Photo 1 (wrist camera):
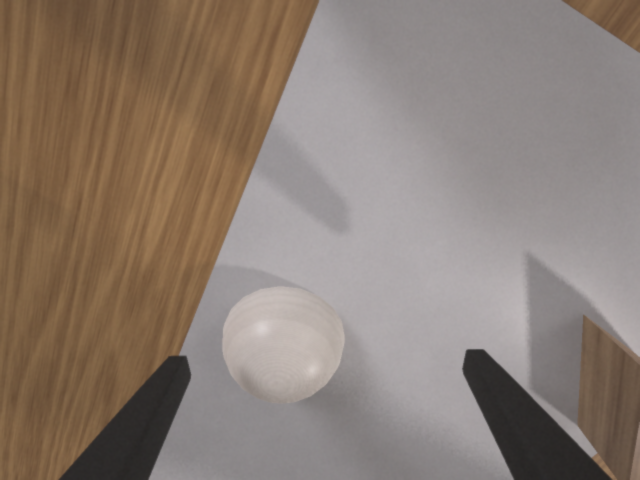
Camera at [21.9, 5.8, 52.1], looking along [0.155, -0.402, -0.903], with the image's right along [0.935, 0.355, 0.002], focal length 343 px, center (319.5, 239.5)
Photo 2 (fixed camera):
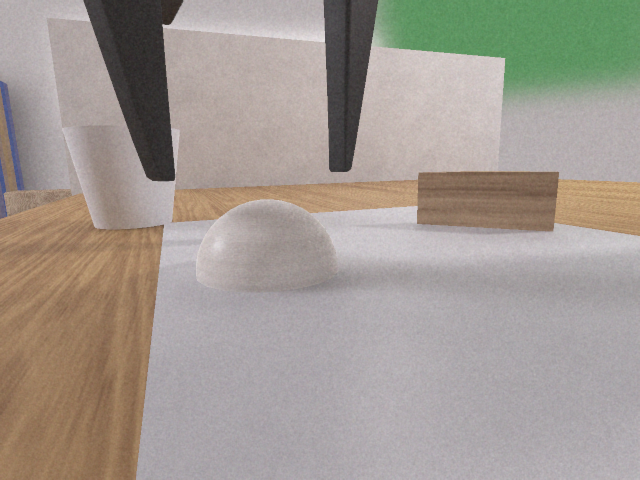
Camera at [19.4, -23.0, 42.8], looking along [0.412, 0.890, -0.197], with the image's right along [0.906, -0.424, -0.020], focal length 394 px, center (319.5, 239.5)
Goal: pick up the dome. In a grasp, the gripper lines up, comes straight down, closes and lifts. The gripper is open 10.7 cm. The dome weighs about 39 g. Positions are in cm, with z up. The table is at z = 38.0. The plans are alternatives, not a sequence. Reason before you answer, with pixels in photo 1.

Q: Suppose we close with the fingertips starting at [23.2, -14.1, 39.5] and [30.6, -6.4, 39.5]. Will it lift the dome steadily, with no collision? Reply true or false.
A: Open fingertips: [217, 445] and [394, 388]
Their height above the table: 1.5 cm
Way in: clear.
Between the pads: nothing. They close 0.9 cm to the side of it.
Answer: false

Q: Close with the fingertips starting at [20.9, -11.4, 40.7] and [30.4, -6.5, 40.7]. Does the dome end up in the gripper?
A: Open fingertips: [178, 427] and [395, 410]
Their height above the table: 2.7 cm
Way in: clear.
Between the pads: nothing. They close 0.4 cm short of it.
Answer: No
